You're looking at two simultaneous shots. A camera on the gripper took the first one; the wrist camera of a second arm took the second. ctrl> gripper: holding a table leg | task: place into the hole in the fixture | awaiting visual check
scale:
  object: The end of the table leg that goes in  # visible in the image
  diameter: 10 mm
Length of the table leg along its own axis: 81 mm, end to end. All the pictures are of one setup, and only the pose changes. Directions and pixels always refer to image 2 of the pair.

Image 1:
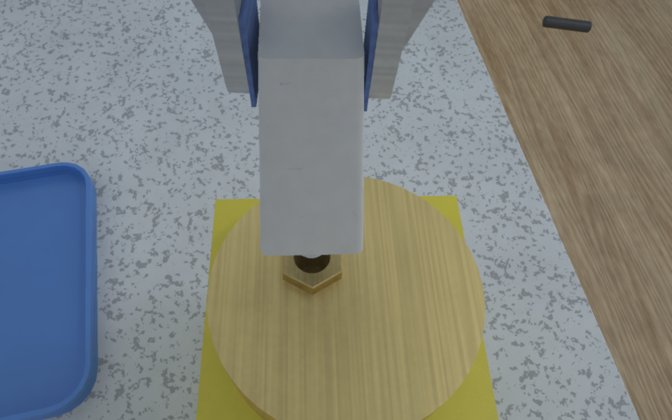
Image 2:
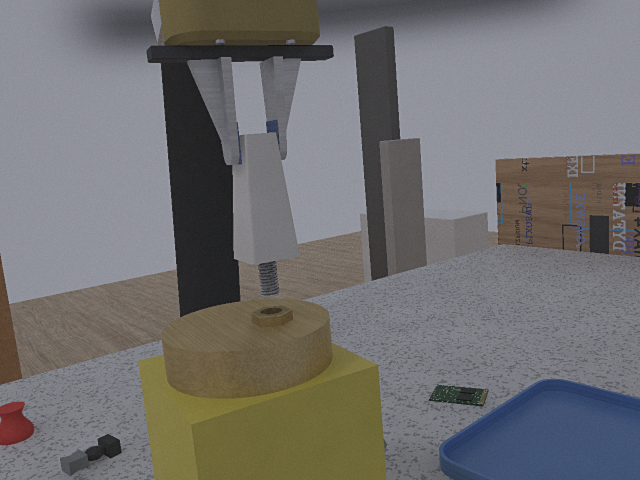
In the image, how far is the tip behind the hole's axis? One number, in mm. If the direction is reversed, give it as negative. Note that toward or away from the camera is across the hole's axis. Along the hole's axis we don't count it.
0.1
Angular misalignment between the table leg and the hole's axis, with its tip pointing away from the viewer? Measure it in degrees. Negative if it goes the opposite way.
0
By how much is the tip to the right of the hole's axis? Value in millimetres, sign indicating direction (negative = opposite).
0.2
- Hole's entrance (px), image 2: x=271, y=310
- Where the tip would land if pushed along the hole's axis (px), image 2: x=271, y=310
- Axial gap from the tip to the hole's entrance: 8.7 mm

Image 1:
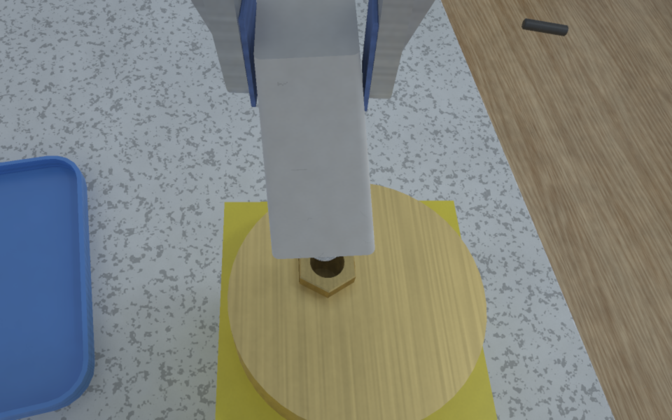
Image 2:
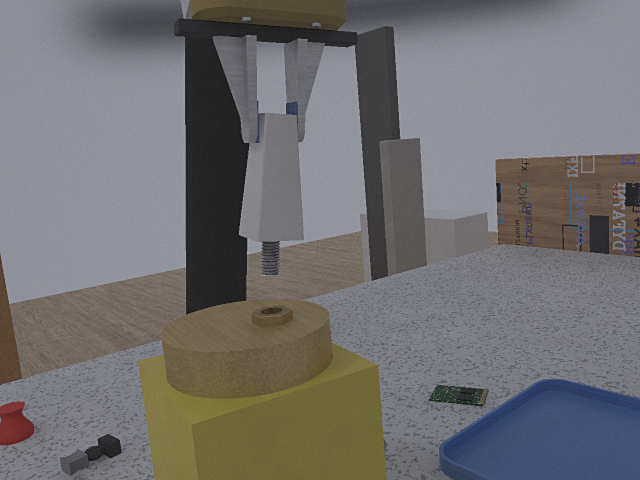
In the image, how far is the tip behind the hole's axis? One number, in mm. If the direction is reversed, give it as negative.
3.7
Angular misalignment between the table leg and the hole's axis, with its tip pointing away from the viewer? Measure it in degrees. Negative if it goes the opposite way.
0
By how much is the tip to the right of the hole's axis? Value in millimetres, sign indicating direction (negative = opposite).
1.0
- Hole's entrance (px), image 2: x=271, y=310
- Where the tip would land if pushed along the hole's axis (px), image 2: x=273, y=308
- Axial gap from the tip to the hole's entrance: 18.2 mm

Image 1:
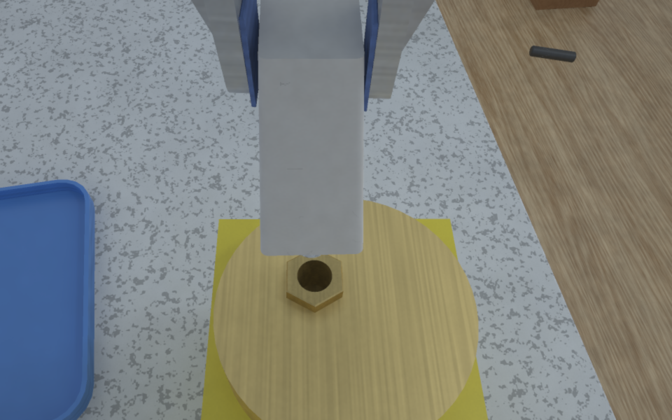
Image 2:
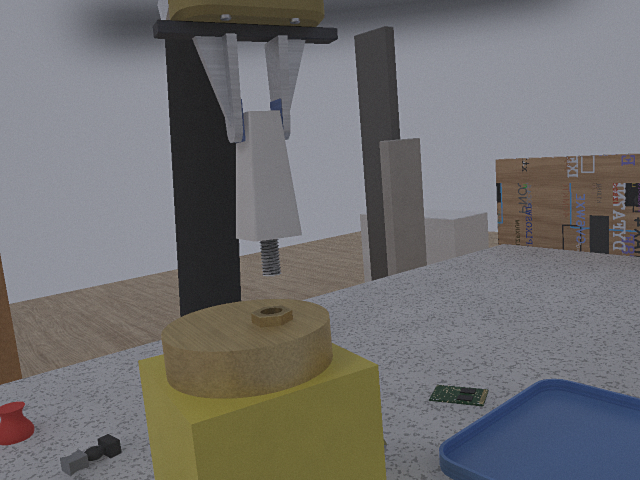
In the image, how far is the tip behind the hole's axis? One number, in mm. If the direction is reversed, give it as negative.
-0.7
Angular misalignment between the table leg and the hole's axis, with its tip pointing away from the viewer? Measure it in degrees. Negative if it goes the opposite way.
-2
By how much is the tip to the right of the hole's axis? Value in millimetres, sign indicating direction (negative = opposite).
2.1
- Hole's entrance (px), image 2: x=271, y=310
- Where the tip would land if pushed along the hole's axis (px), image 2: x=275, y=310
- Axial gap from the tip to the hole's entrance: 18.9 mm

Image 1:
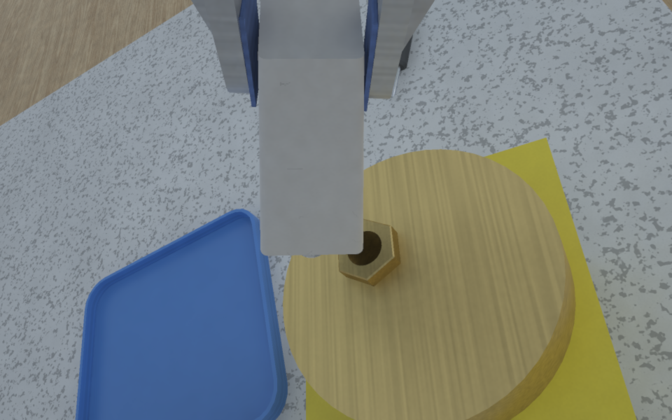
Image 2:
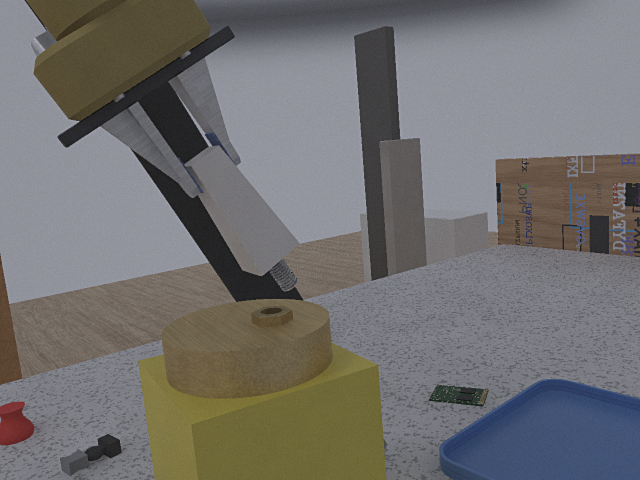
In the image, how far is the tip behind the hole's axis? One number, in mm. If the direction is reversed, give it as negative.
5.3
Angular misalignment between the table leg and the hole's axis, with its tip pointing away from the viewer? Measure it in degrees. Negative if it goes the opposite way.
13
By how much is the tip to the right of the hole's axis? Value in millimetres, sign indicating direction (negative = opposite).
11.1
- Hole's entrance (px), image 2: x=271, y=310
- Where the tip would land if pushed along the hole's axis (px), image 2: x=292, y=305
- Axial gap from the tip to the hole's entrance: 11.0 mm
